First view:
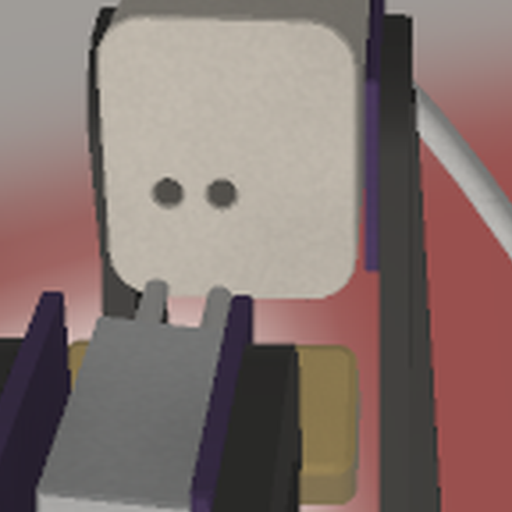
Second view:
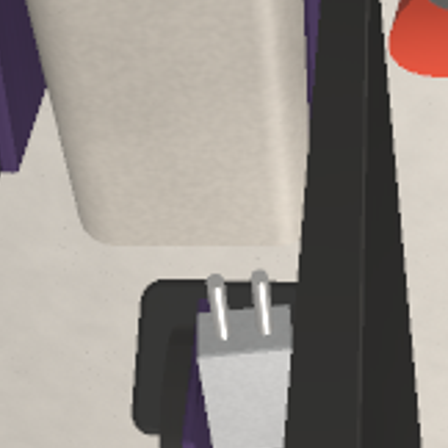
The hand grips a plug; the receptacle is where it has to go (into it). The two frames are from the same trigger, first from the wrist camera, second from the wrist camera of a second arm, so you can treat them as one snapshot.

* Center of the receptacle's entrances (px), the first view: (195, 193)
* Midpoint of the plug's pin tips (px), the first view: (188, 293)
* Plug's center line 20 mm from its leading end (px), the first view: (154, 419)
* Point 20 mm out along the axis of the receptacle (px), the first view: (167, 288)
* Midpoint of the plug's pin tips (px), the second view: (237, 278)
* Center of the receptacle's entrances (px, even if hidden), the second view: (242, 153)
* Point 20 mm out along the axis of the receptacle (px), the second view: (255, 266)
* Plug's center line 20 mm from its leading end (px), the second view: (249, 369)
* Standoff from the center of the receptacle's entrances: 27.9 mm
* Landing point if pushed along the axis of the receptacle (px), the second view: (217, 125)
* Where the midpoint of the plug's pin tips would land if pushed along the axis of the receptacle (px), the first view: (224, 159)
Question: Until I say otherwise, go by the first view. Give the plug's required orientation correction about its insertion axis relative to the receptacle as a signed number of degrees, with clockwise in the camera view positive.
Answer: -6°
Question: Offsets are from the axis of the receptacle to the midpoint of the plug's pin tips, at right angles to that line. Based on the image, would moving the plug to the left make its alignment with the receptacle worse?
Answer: No
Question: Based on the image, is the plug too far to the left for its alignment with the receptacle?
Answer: No
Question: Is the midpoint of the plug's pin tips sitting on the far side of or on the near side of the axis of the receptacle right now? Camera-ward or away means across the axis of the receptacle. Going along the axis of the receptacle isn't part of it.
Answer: Near side
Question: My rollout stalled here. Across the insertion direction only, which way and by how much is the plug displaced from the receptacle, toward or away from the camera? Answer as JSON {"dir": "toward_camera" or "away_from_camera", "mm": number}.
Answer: {"dir": "toward_camera", "mm": 4.2}
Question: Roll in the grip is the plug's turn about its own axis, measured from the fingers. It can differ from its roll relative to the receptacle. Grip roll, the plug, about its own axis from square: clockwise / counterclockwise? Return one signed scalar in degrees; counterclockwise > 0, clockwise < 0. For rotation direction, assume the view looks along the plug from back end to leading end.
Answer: -6
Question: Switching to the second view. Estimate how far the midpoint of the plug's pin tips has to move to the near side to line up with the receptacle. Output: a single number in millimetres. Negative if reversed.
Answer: 4.0
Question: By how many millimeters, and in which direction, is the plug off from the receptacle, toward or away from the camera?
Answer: 4.0 mm away from the camera
